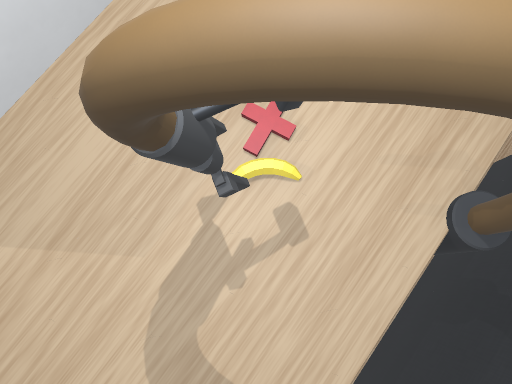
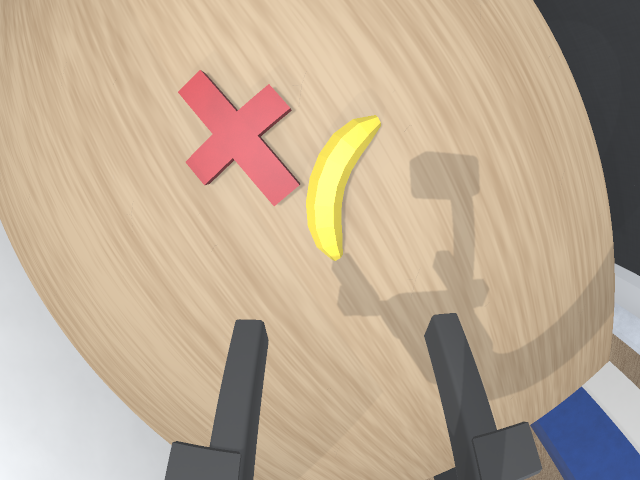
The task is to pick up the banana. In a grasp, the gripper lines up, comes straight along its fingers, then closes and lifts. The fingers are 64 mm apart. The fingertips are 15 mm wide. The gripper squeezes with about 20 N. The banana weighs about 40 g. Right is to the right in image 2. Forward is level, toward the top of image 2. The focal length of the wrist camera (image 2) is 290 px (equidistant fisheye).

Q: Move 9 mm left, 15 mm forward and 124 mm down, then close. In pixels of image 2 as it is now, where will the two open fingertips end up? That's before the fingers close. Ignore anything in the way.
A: (281, 222) and (364, 221)

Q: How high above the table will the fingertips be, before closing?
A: 6 mm

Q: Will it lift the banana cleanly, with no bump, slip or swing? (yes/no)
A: yes

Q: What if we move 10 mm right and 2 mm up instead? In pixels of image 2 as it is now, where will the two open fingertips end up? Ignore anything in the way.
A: (292, 334) and (451, 326)

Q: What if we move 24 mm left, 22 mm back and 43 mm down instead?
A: (241, 318) and (355, 318)
